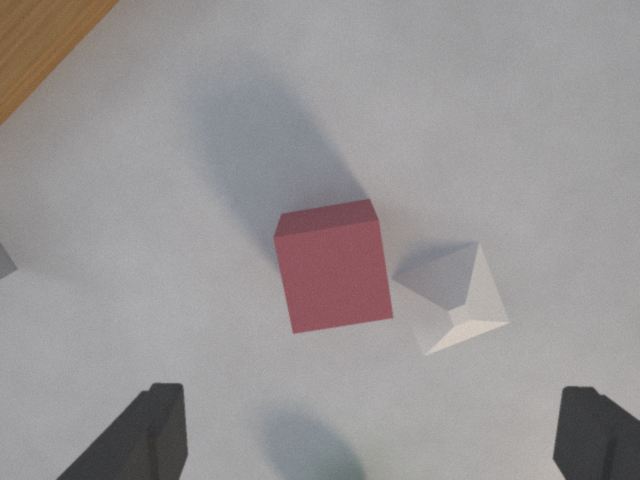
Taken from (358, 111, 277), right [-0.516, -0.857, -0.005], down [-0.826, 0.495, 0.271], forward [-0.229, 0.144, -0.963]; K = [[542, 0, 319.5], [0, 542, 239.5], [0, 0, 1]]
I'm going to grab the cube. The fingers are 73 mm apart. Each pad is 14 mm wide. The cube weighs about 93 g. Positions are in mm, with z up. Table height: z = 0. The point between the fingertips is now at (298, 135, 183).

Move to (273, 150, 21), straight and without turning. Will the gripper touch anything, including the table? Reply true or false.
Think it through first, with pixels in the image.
Path of the gripper's tip: (371, 421) to (341, 280)
Height above the table: 183 mm to 21 mm
Nothing is in the way.
Answer: false

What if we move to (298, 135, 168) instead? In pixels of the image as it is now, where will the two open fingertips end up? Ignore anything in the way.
(203, 379) and (527, 382)

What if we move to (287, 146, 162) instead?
(198, 421) and (498, 424)
